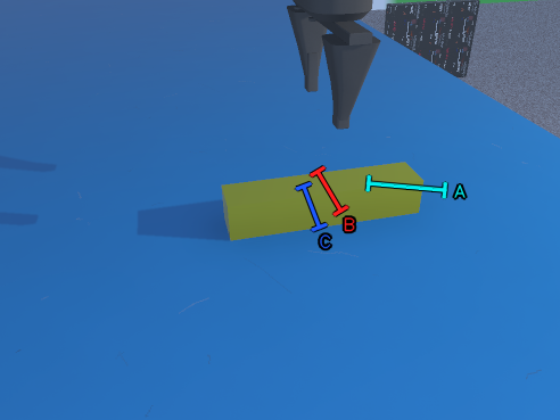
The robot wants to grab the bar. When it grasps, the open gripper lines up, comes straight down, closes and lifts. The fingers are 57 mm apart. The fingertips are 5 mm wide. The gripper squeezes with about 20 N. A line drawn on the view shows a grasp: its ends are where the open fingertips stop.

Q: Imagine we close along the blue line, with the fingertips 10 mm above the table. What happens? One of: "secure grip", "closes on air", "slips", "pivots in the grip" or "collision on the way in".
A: secure grip
